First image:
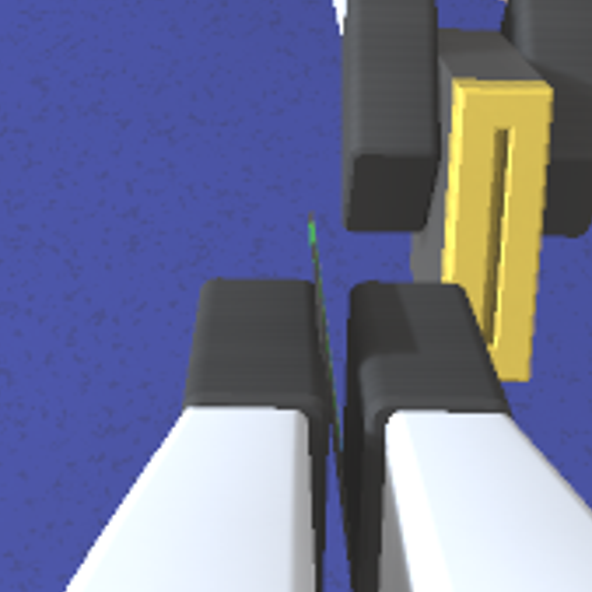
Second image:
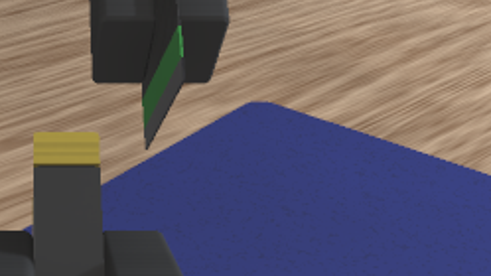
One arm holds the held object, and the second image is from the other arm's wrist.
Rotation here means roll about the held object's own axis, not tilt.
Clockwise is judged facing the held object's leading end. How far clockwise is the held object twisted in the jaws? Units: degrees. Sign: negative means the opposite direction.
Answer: 8.7
